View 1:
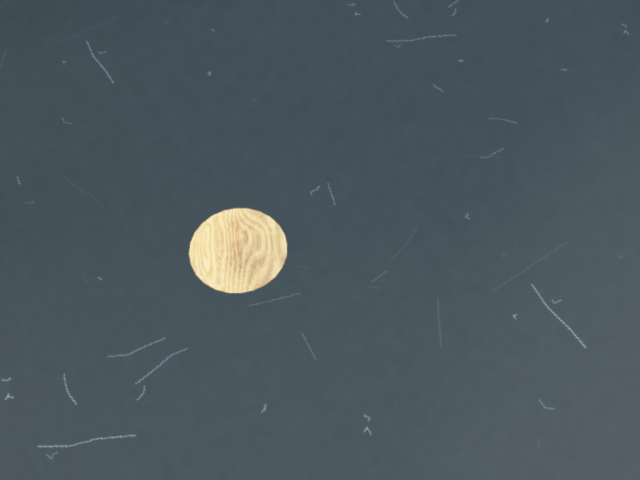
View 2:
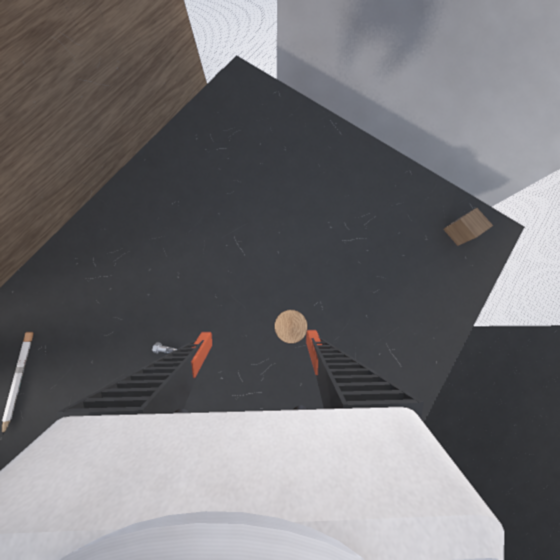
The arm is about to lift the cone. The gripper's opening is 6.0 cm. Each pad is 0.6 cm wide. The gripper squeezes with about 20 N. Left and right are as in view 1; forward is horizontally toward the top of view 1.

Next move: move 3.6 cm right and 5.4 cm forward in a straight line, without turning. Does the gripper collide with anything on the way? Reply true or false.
false
